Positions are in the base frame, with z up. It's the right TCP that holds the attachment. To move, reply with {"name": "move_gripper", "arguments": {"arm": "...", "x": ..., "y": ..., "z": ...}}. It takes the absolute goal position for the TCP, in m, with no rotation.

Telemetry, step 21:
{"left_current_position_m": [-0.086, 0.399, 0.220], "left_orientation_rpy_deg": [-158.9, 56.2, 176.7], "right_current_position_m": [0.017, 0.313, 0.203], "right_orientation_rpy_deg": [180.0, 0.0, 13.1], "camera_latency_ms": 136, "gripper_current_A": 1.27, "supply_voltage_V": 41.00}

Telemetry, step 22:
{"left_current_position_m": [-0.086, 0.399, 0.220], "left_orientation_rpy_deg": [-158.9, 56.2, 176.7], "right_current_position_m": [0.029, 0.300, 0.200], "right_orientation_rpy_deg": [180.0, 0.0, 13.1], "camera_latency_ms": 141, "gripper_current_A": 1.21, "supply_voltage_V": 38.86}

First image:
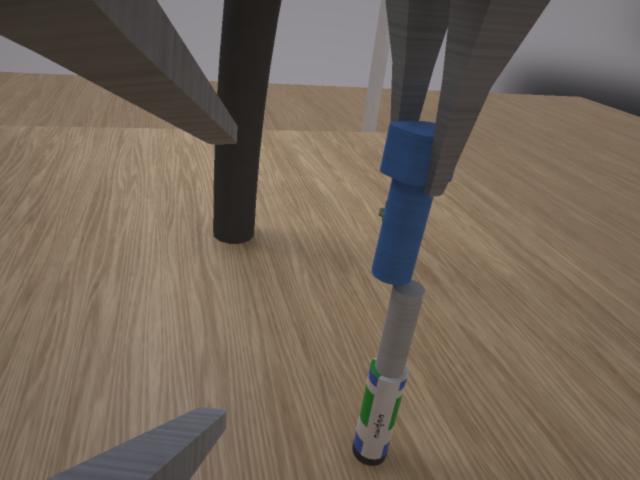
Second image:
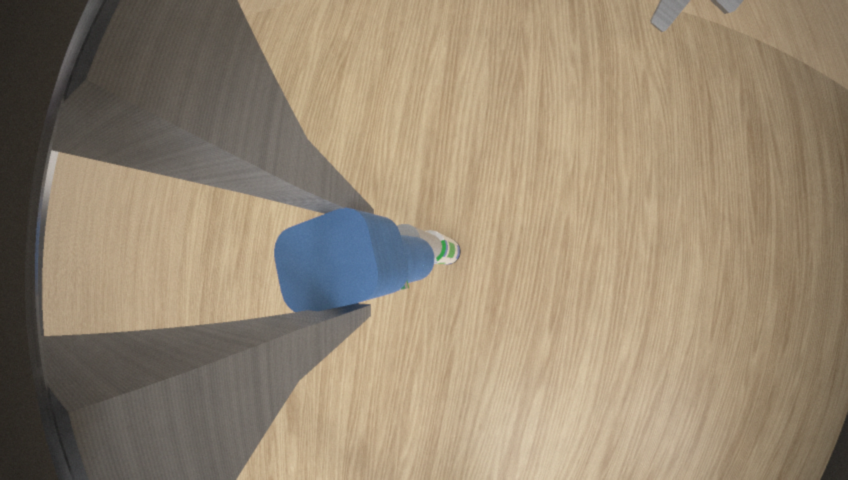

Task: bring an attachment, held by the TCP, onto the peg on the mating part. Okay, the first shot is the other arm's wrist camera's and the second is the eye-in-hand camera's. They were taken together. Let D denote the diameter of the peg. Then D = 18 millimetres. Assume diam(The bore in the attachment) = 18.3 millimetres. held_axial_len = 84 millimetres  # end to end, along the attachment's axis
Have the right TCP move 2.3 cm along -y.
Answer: {"name": "move_gripper", "arguments": {"arm": "right", "x": 0.029, "y": 0.277, "z": 0.200}}
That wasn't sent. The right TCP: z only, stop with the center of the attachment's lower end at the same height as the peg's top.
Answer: {"name": "move_gripper", "arguments": {"arm": "right", "x": 0.029, "y": 0.300, "z": 0.197}}
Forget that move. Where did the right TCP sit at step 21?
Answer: [0.017, 0.313, 0.203]
